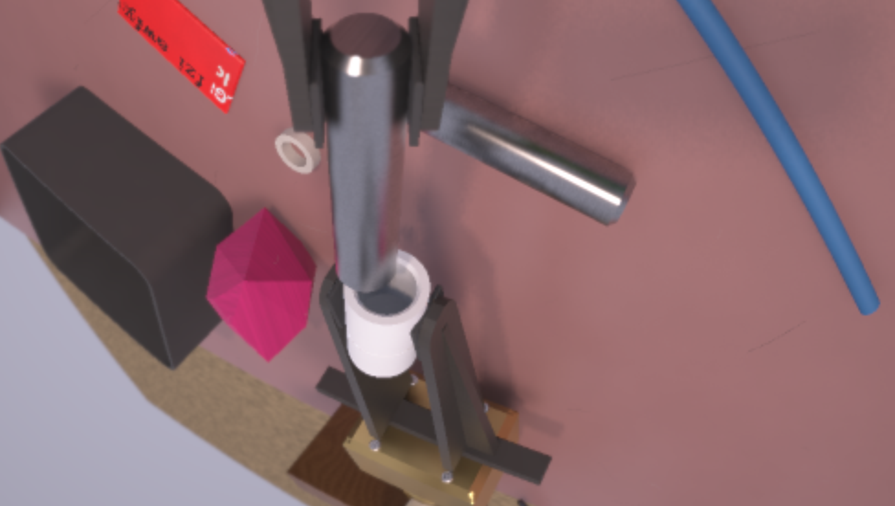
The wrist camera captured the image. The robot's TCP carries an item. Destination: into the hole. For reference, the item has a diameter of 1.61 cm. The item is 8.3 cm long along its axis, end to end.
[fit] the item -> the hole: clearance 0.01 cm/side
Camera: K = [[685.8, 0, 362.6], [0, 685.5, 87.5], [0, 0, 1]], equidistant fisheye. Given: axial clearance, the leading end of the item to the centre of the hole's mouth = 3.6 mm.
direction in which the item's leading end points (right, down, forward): [0.00, 0.69, 0.72]
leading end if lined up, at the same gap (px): (387,279)
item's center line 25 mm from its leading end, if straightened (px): (365,221)
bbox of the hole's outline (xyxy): [356, 259, 417, 313]
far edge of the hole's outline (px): (387,259)
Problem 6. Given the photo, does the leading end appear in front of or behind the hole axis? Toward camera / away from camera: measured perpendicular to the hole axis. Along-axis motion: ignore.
behind
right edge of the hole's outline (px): (417,286)
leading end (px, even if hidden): (366,268)
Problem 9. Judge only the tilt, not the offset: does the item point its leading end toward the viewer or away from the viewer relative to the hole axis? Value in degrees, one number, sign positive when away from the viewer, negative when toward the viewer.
-2
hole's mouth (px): (386,285)
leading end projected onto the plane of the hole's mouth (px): (366,274)
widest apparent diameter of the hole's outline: 61 px
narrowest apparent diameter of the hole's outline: 54 px
